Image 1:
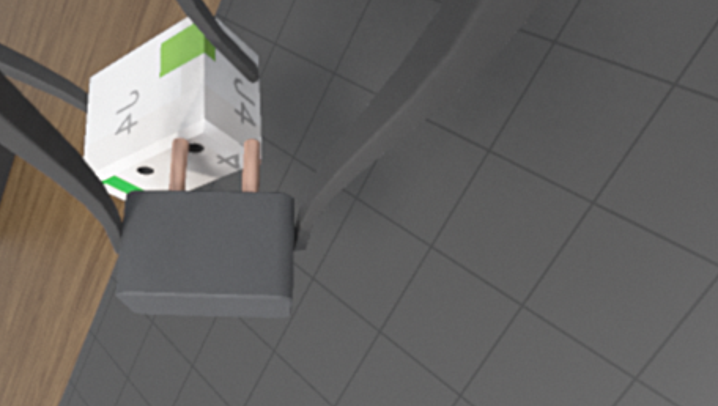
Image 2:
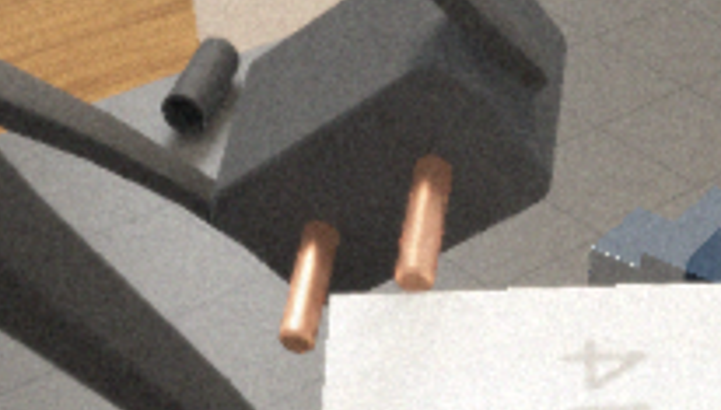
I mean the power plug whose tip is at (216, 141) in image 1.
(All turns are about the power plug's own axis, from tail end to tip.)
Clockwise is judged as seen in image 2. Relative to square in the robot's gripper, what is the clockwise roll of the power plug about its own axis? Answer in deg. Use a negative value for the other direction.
4

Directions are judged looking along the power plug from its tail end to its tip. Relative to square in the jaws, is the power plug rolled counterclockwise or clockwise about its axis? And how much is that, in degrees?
counterclockwise, 4°
